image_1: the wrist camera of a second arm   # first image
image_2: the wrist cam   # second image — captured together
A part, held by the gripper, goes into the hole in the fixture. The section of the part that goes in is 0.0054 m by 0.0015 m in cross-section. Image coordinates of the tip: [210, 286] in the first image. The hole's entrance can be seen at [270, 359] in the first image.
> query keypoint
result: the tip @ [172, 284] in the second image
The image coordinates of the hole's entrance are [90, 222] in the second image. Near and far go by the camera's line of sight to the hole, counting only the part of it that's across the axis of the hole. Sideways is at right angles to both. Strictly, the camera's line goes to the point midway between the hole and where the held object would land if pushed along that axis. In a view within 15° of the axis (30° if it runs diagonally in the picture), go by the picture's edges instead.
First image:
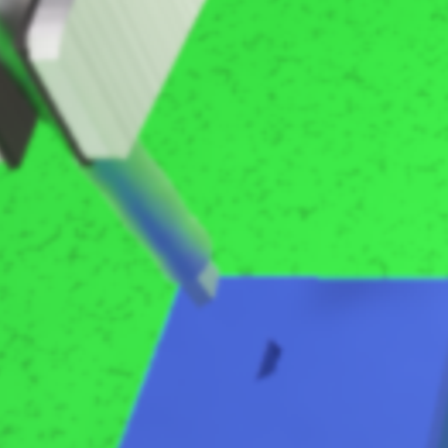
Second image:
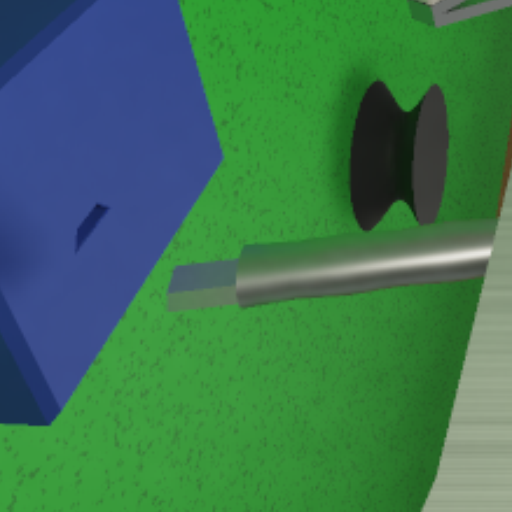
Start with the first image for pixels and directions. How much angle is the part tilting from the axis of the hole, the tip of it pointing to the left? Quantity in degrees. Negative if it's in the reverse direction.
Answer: -7
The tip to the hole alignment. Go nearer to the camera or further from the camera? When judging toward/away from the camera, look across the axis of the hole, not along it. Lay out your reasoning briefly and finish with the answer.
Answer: The first image: tip at [210, 286], hole at [270, 359]
The second image: tip at [172, 284], hole at [90, 222]
Let g be the gap along the axis, d the offset away from the first image's camera, and s the offset to the right in the first image
s ≈ -2.7 mm
In the first image it looks 9.5 mm out along the axis: 0.67 g + 0.75 d + 0.01 s = 9.5
In the second image it looks 8.1 mm out along the axis: 0.85 g - 0.11 d - 0.52 s = 8.1
Solving: g = 8.5 mm, d = 5.1 mm
Final answer: Nearer
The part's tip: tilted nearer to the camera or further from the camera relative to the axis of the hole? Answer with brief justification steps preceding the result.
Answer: If it were straight, the part would be seen about 45° from end-on
It's seen about 35° from end-on
Its back end leans 45 - 35 = 10° nearer to the camera, so its tip points further from the camera
Final answer: Further
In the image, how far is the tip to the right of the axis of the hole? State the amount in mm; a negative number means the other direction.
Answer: -2.7
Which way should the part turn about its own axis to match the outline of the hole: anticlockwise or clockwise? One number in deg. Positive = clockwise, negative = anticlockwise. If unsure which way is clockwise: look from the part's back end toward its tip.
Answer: 2
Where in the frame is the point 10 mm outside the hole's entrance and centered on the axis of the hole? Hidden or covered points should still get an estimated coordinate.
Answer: [245, 299]
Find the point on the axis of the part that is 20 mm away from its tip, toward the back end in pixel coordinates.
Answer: [134, 186]
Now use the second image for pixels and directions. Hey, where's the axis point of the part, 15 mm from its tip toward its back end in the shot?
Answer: [329, 265]
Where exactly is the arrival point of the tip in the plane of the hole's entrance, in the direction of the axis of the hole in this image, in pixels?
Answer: [88, 281]
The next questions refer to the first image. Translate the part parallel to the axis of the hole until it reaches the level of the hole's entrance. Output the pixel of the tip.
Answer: [232, 337]
